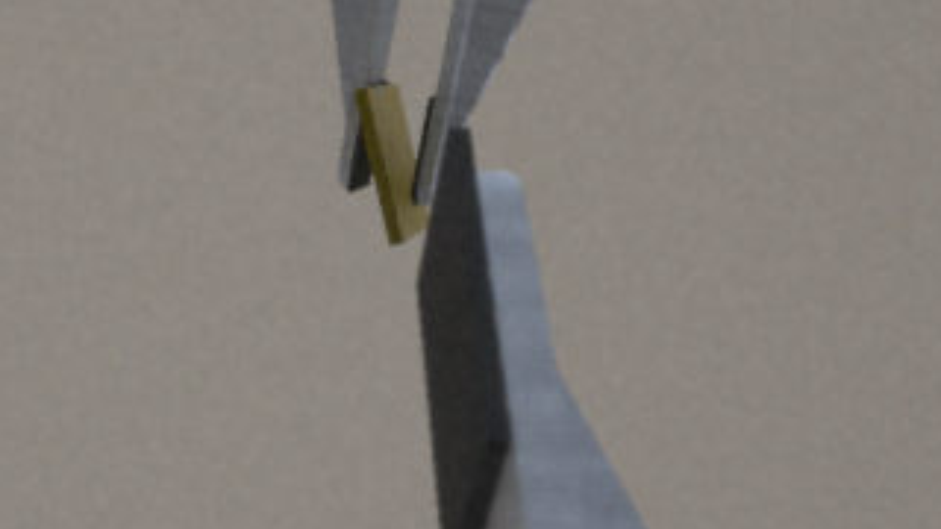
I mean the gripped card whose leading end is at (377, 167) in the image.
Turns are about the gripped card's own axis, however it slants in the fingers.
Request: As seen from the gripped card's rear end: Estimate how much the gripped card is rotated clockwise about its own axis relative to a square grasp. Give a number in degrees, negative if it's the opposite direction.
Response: 25
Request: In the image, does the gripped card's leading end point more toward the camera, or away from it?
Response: toward
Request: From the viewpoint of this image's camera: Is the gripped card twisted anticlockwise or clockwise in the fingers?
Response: anticlockwise
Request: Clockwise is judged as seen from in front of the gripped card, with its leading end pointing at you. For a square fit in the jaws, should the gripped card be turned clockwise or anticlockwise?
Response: clockwise
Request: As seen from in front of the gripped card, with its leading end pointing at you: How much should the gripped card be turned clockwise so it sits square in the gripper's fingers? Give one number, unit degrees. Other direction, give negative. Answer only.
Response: 25
